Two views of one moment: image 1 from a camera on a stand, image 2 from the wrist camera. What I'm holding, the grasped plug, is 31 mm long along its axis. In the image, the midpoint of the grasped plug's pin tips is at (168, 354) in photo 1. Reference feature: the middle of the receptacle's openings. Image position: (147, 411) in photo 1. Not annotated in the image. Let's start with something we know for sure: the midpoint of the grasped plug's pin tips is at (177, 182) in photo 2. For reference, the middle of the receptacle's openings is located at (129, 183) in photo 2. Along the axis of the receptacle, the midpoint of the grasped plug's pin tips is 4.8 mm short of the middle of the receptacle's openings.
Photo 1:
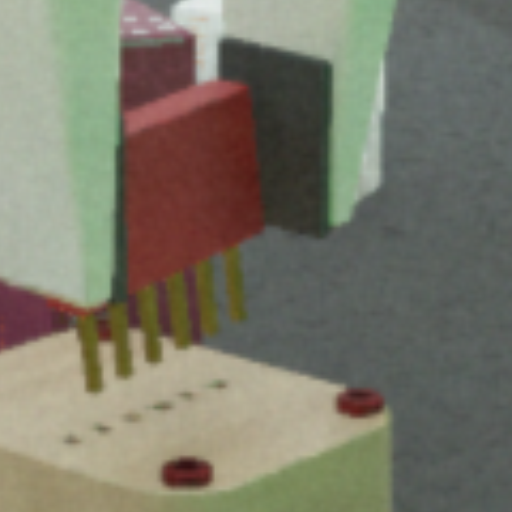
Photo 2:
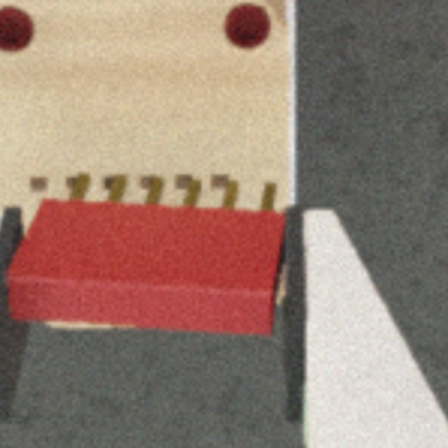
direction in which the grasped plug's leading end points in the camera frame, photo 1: [0.03, 0.89, 0.45]
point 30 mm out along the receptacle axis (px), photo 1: (140, 171)
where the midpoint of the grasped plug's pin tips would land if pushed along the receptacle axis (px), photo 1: (169, 391)
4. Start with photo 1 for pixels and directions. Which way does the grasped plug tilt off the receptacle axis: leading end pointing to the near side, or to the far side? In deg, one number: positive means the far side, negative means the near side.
+4
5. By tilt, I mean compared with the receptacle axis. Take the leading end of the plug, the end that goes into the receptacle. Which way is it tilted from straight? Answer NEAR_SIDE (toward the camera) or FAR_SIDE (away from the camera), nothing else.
FAR_SIDE
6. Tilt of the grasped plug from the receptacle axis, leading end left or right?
right
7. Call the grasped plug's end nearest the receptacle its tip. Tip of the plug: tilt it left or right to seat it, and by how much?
Left by 5°
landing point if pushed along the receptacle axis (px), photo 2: (179, 165)
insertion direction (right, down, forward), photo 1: [-0.04, 0.93, 0.37]
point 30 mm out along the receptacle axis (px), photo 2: (111, 306)
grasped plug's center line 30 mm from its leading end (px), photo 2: (138, 304)
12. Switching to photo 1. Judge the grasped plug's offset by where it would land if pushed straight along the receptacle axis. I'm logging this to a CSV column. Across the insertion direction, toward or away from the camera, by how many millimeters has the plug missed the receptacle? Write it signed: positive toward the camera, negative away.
-7.1
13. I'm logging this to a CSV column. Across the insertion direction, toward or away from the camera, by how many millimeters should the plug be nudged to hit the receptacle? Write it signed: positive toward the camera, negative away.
7.1
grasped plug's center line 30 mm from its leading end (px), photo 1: (141, 122)
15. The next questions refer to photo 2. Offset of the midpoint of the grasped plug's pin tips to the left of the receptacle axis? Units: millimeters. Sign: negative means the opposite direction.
-6.5
